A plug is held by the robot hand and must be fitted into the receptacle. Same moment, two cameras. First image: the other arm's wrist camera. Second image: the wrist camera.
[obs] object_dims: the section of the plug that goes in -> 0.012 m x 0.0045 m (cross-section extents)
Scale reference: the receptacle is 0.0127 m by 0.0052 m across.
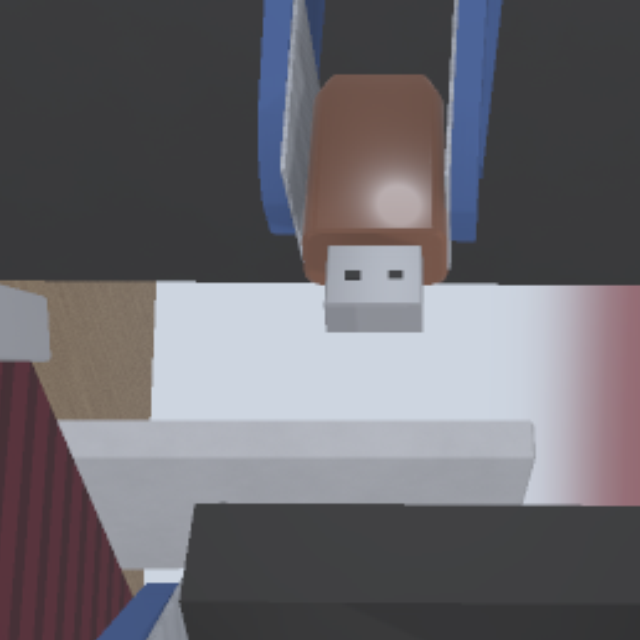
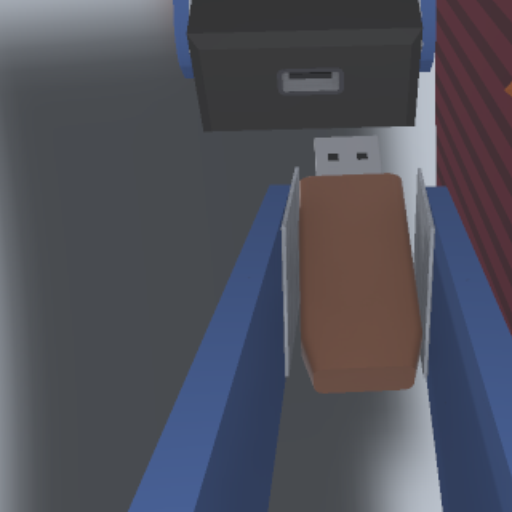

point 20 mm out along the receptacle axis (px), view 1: (428, 440)
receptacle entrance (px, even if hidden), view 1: (427, 561)
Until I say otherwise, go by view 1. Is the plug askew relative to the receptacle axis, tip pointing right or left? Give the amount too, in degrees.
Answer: right, 1°
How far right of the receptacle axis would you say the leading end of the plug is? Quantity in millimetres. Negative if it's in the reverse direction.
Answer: -7
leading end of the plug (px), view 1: (373, 319)
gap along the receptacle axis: 31 mm
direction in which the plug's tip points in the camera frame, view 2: [-0.04, -0.75, 0.65]
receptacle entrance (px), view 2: (310, 81)
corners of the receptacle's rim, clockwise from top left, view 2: (281, 72), (339, 71), (339, 90), (282, 91)
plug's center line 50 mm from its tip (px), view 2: (363, 371)
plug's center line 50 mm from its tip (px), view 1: (379, 102)
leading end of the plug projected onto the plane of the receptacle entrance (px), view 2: (340, 45)
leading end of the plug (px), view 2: (346, 144)
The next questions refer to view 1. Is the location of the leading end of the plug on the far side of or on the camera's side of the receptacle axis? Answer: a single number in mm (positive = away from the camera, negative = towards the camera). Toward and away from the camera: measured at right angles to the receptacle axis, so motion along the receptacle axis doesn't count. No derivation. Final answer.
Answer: -9
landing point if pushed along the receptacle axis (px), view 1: (364, 502)
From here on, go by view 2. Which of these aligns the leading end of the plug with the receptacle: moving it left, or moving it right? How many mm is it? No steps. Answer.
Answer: left, 7 mm
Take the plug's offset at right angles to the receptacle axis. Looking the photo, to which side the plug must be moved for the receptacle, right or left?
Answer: Left
